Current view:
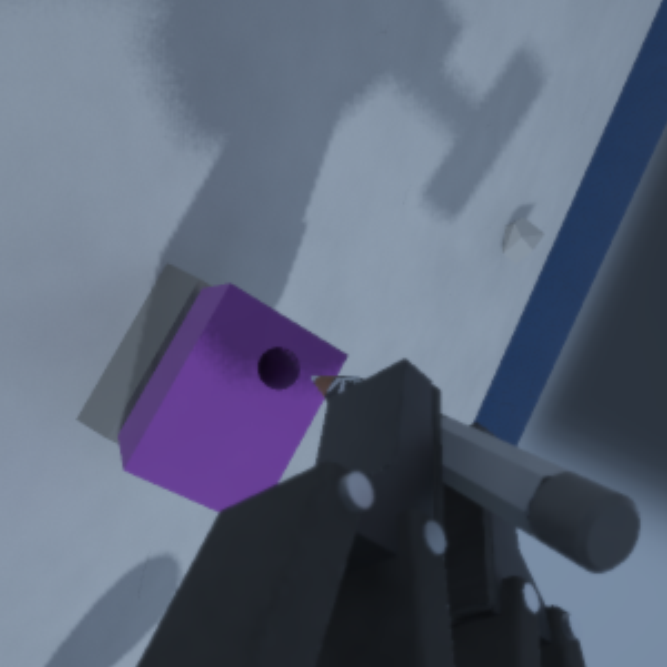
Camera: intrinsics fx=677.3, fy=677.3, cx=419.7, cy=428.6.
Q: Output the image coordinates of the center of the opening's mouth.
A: (278, 368)
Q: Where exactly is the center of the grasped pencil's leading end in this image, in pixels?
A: (313, 378)
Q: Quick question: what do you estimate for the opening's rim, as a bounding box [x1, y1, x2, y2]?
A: [257, 347, 299, 389]
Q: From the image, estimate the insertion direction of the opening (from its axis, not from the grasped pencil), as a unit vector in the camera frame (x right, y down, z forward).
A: [-0.42, -0.16, 0.89]
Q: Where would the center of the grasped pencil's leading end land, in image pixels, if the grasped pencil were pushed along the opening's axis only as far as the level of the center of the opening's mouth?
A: (310, 377)
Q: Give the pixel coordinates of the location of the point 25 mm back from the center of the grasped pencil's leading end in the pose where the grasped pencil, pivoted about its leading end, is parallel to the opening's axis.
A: (344, 388)
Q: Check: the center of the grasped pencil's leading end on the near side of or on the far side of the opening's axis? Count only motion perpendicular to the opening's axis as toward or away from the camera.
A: Far side
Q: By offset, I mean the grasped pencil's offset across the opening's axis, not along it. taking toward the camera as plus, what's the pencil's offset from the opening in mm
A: -8.6 mm
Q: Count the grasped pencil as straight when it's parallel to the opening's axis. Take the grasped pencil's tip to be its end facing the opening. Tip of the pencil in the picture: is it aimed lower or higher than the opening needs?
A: higher
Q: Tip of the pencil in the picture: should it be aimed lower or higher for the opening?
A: lower
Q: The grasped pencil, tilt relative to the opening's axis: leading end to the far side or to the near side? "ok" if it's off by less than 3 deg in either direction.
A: Near side
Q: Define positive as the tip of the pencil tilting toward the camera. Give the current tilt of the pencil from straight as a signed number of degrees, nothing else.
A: 4.0
